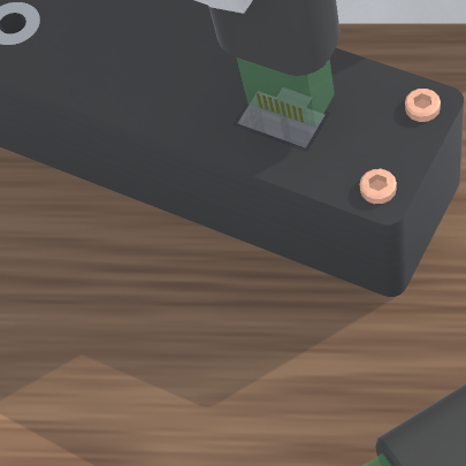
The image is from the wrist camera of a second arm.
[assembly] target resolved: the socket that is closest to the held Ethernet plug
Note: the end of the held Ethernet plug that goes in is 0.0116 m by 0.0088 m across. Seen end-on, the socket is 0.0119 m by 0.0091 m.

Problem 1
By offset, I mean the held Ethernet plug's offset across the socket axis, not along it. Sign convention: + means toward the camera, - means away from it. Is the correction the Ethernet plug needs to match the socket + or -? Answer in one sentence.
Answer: The correction is +.
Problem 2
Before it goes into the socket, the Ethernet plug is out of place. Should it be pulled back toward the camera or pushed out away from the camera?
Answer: Pulled back
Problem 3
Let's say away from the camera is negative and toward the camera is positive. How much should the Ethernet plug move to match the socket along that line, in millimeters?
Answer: +1 mm
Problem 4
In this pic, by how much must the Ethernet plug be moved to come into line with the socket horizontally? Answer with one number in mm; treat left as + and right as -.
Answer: +2 mm
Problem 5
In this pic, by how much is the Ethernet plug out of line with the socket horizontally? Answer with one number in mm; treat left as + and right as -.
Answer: -2 mm
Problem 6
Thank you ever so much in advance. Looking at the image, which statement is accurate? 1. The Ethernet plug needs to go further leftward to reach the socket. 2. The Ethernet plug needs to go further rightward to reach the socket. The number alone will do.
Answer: 1
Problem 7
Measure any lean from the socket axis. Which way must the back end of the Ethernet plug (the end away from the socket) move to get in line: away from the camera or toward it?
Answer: Away from the camera
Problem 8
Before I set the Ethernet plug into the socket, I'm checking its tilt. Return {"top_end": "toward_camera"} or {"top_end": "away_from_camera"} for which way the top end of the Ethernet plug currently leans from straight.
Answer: {"top_end": "toward_camera"}
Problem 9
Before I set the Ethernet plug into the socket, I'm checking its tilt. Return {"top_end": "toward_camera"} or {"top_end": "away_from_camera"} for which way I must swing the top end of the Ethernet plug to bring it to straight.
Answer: {"top_end": "away_from_camera"}
